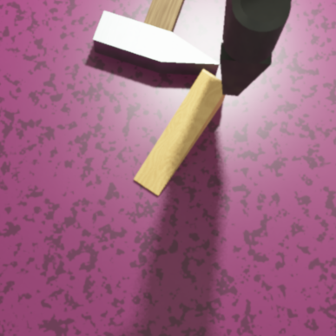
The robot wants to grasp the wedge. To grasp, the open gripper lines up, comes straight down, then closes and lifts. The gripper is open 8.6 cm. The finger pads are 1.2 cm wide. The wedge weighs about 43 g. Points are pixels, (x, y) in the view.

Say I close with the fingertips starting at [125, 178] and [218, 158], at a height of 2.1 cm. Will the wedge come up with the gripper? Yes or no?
No
